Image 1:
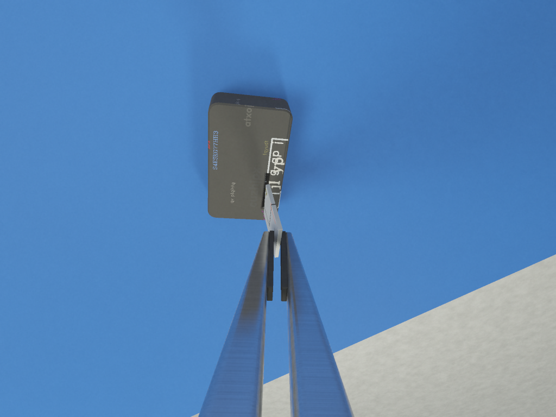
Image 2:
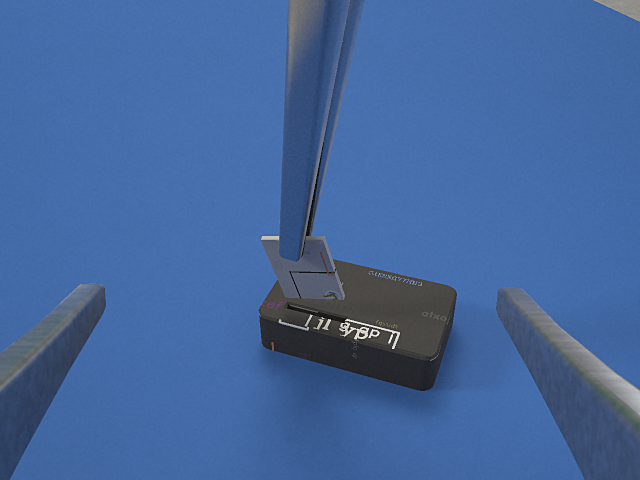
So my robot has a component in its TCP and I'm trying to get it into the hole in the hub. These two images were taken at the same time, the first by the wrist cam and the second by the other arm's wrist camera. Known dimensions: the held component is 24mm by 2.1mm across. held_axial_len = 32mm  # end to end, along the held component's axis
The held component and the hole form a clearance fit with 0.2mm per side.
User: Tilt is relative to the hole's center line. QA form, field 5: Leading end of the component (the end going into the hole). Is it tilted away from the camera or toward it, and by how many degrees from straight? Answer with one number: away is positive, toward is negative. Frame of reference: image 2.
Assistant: 5°

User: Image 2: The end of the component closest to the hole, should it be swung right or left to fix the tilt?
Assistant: It should be swung left.

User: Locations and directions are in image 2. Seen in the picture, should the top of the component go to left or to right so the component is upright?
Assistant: right

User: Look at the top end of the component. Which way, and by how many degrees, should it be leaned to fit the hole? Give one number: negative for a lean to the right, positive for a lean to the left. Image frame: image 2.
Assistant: -14°

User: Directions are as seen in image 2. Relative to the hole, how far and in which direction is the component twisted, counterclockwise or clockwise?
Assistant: It's twisted 4° counterclockwise.
